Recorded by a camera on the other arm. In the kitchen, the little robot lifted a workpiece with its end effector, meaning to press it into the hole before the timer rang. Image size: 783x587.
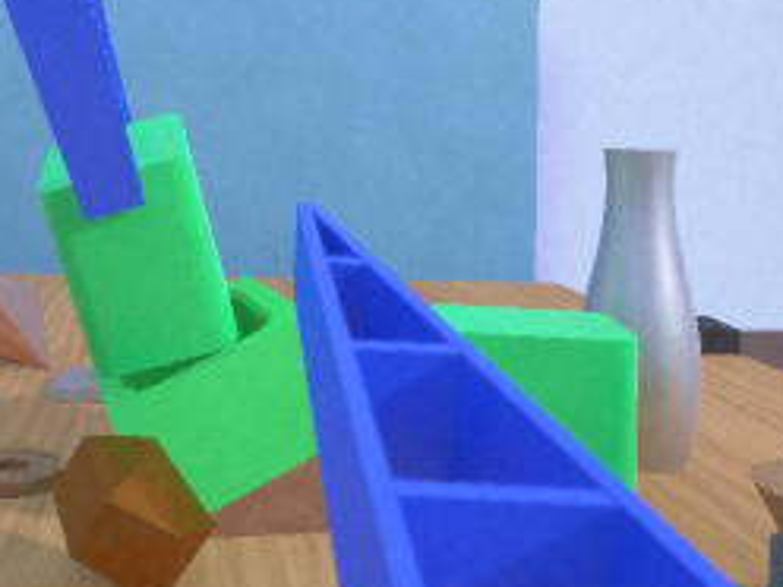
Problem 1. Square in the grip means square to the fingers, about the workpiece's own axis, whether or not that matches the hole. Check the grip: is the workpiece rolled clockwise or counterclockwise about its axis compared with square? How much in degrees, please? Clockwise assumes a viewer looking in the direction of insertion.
1° clockwise

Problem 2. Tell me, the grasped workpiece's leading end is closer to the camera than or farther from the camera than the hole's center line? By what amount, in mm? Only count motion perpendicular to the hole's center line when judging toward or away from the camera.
Hard to tell from this view: somewhere between 7.0 mm closer and 8.0 mm farther. I'd look again from closer, or from another side.

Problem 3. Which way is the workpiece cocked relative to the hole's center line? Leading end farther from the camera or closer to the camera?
farther

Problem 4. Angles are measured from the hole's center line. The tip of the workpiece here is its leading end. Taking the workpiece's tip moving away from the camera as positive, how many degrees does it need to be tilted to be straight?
-11°

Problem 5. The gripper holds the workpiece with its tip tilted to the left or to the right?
The tip is tilted to the left.

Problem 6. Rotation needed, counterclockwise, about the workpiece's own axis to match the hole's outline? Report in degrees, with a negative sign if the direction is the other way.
11
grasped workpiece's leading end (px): (164, 323)
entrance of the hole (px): (186, 336)
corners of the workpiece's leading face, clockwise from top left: (99, 305), (222, 272), (241, 345), (94, 384)
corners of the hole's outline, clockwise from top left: (114, 349), (230, 289), (272, 321), (134, 394)
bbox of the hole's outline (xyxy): [114, 289, 272, 394]
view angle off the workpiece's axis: 65°
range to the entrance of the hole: 30.0 cm
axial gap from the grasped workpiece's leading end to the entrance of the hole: 7.8 mm
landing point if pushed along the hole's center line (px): (175, 346)
